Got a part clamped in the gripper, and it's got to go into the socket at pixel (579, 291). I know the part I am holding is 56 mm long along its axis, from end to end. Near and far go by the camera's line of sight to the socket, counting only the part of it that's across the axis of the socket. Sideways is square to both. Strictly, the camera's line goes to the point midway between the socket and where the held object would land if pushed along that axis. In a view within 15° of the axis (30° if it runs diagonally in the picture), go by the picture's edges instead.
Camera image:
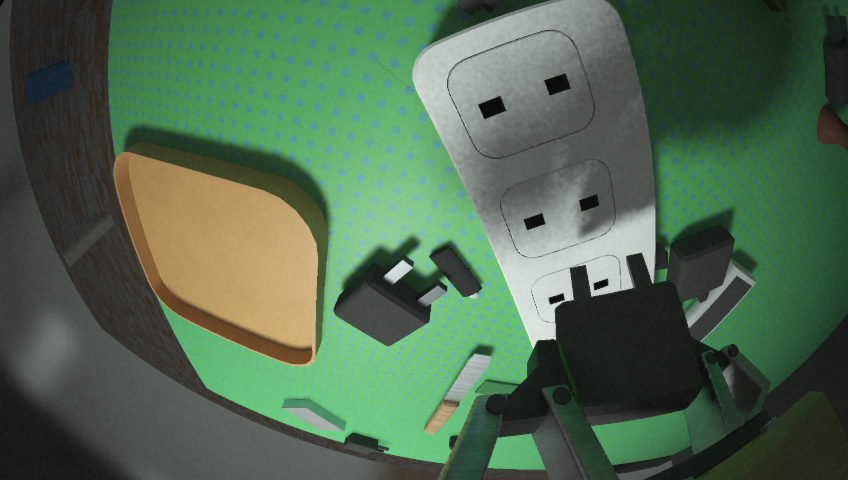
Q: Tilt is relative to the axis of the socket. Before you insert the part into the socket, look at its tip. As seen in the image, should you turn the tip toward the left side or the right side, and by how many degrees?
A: The left side, 11 degrees
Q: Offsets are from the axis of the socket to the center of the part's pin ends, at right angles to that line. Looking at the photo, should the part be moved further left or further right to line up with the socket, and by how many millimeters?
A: Further left, 15 mm
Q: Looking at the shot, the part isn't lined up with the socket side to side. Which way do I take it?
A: Left
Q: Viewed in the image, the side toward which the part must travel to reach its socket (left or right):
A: Left
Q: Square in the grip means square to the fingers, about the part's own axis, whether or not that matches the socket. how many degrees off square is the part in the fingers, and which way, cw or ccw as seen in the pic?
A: 30° ccw
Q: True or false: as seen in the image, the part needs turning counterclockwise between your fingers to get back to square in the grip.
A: False
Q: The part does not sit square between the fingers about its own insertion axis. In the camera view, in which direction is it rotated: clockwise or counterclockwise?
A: Counterclockwise
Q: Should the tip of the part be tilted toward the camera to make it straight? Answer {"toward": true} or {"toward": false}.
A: {"toward": false}
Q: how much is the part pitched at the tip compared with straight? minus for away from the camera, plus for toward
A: +3°
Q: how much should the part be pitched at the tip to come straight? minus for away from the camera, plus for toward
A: -3°
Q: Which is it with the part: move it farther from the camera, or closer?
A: Move it farther from the camera, 24 mm.
